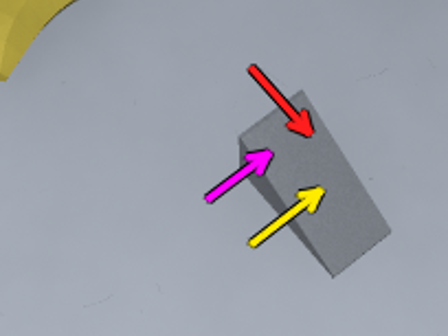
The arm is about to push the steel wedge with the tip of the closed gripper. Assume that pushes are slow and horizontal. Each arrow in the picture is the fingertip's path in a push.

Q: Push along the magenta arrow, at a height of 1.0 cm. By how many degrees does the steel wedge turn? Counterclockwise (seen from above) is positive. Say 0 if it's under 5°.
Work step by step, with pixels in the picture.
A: The push goes from [208, 198] to [268, 154].
In the picture, it goes mostly right.
The center of mass is at [303, 175].
The push's line passes above the center of mass.
Pushing right, above the center of mass, turns it clockwise.
Answer: -32
